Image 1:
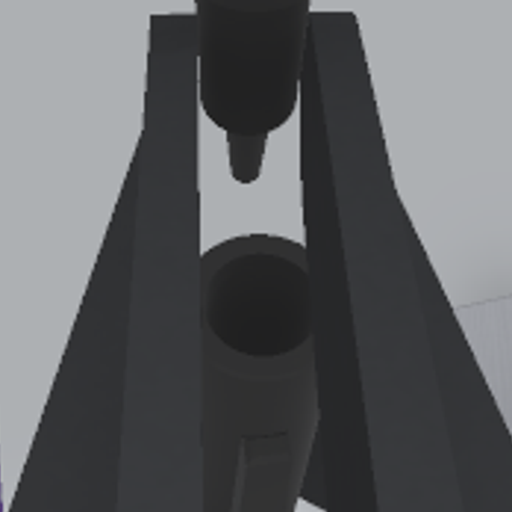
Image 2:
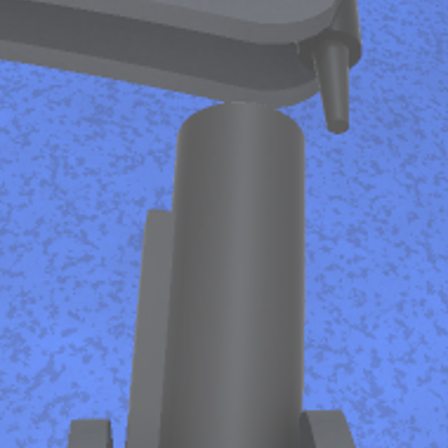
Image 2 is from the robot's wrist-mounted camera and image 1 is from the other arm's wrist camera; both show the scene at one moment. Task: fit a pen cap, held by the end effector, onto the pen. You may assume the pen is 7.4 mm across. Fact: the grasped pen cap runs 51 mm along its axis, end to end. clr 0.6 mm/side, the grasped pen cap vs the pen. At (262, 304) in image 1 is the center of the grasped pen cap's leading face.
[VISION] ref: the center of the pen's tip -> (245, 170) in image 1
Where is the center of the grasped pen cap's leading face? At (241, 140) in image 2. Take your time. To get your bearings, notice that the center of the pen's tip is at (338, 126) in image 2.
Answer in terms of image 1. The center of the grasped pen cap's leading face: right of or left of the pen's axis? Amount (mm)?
right, 1.8 mm

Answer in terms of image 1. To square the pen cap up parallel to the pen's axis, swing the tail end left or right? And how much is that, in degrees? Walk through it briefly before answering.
Leading end at (262, 304)
30 mm back along its center line: (240, 456)
If it were straight, that would be at (251, 439)
The difference has a component of 10.1 px left
At about 10.84 px/mm, that's 10.1 / 10.84 = 0.9 mm
Its tail end leans asin(0.9 / 30) = 2° that way, so its leading end points right
=> right, 2 degrees

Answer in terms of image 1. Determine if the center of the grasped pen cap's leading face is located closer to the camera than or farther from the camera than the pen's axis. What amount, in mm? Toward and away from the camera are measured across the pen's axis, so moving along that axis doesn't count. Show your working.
Image 1: leading end at (262, 304), pen at (245, 170)
Image 2: leading end at (241, 140), pen at (338, 126)
Let g be the gap along the axis, d the offset away from image 1's camera, and s the offset to the right in image 1
s ≈ 1.8 mm
In image 1 it looks 9.7 mm out along the axis: 0.5 g - 0.87 d + 0.01 s = 9.7
In image 2 it looks 0.5 mm out along the axis: 0.76 g + 0.06 d - 0.65 s = 0.5
Solving: g = 2.9 mm, d = -9.4 mm
=> closer, 9.4 mm

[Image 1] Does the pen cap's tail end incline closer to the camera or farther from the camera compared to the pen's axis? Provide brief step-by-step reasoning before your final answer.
Leading end at (262, 304)
30 mm back along its center line: (240, 456)
If it were straight, that would be at (251, 439)
The difference has a component of 18.0 px closer to the camera
At about 10.26 px/mm, that's 18.0 / 10.26 = 1.8 mm
Its tail end leans asin(1.8 / 30) = 3° that way, so its leading end points farther from the camera
=> closer
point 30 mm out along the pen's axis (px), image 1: (238, 331)
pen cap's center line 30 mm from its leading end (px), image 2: (229, 425)
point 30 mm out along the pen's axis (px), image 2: (361, 395)
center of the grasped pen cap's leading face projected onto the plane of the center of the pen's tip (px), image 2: (240, 117)
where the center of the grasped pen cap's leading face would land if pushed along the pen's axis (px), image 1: (263, 286)

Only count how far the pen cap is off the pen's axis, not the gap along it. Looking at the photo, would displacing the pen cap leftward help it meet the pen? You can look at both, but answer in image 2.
No

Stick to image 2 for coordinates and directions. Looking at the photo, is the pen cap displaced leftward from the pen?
Yes
